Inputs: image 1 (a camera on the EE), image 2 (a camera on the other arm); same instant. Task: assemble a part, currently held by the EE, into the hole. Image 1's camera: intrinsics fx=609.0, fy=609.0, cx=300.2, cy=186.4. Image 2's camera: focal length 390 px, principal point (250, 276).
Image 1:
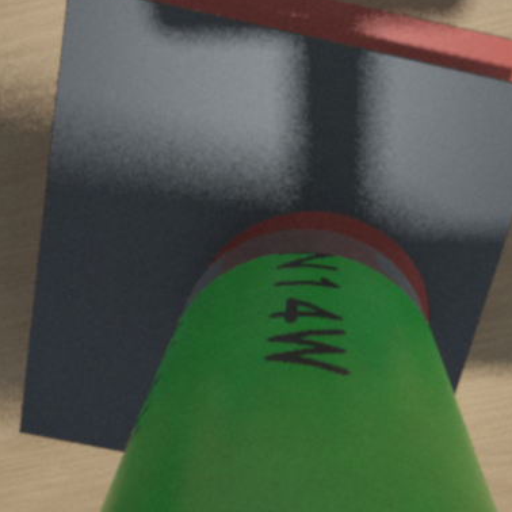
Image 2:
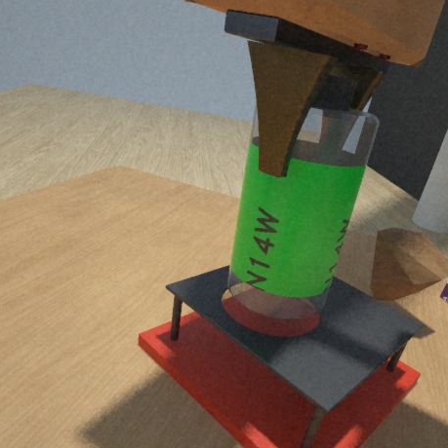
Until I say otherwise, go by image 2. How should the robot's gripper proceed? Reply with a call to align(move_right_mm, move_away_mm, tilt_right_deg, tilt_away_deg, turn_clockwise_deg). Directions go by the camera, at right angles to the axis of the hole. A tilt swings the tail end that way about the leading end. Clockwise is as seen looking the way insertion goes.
align(-0.7, -1.8, 1, -1, 0)
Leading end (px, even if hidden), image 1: (303, 339)
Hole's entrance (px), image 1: (311, 324)
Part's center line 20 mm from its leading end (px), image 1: (302, 393)
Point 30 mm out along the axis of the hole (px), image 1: (312, 400)
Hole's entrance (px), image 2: (271, 304)
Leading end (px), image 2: (275, 292)
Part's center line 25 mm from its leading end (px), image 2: (284, 252)
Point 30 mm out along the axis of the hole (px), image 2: (283, 257)
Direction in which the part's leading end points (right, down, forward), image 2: [-0.16, 0.87, 0.47]
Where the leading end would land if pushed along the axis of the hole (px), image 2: (273, 303)
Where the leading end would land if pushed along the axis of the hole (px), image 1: (303, 324)
